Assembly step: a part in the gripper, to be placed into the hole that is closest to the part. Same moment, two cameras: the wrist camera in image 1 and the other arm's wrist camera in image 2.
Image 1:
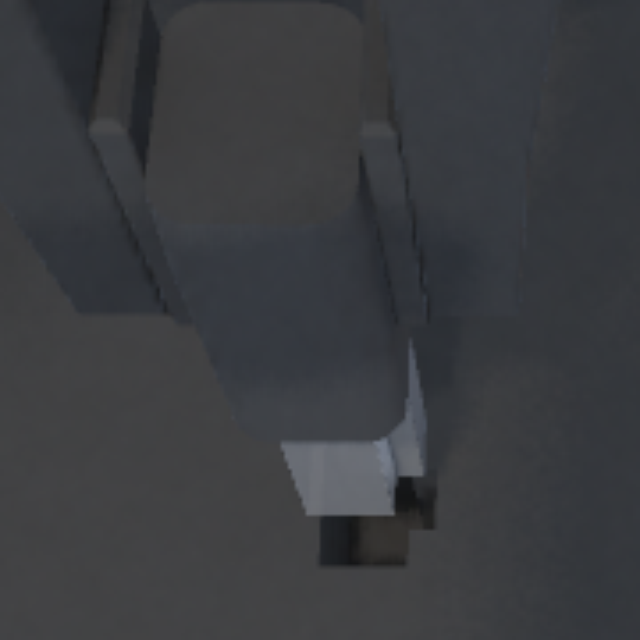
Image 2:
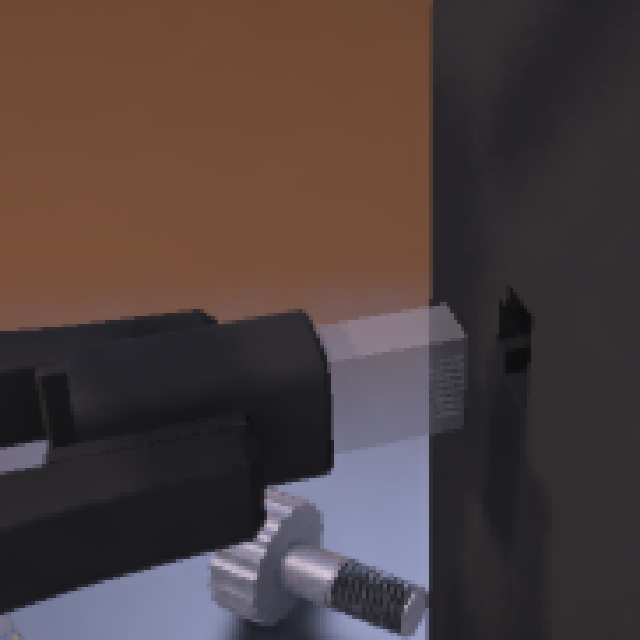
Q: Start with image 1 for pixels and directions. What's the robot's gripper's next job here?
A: Move the part 0.9 mm toward the camera. Then push it straight in.
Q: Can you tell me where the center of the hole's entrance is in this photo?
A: (365, 499)
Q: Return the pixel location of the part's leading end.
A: (354, 449)
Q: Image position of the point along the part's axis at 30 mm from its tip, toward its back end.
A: (287, 211)
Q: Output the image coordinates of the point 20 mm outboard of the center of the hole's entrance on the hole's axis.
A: (329, 372)
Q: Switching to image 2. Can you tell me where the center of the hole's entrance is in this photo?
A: (517, 347)
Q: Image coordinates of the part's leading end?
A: (457, 365)
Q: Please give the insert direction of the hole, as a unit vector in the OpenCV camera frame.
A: [0.94, -0.15, 0.32]
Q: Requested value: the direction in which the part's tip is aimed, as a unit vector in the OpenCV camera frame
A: [0.94, -0.15, 0.32]
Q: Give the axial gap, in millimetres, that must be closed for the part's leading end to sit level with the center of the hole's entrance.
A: 6.8 mm
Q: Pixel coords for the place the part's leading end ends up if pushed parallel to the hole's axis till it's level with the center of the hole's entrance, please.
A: (517, 354)
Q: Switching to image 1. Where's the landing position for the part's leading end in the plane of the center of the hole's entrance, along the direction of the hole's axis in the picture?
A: (365, 489)
